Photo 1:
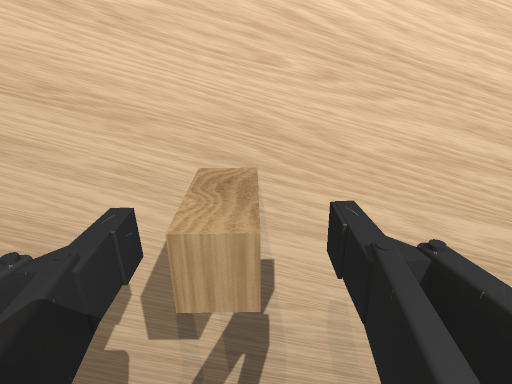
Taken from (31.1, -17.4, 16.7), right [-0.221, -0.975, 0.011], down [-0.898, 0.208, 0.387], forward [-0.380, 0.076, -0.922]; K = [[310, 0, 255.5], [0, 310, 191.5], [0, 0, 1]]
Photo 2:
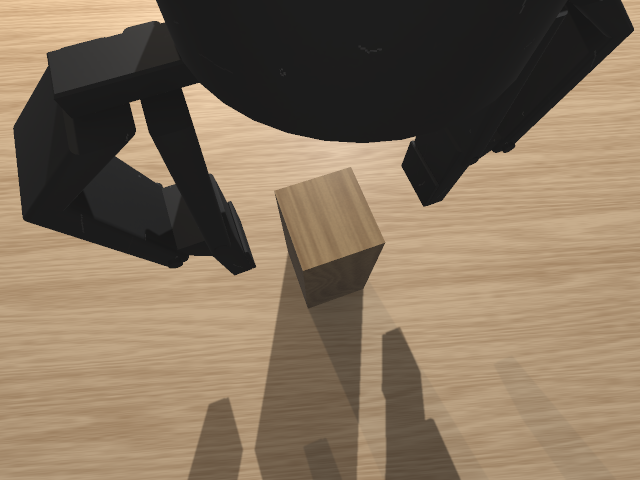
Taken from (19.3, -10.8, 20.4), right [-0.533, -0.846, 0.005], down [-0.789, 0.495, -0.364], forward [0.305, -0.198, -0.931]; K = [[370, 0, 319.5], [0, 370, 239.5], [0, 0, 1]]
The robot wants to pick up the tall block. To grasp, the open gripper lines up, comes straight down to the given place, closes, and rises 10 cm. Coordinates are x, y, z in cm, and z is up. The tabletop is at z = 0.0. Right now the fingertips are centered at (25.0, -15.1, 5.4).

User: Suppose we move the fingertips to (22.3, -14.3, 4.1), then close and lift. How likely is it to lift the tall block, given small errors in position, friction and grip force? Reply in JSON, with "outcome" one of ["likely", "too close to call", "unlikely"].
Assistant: {"outcome": "likely"}

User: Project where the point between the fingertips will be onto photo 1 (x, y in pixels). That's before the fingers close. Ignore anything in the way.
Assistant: (231, 266)

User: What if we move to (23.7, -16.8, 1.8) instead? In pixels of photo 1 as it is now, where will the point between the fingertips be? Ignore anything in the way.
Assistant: (272, 209)
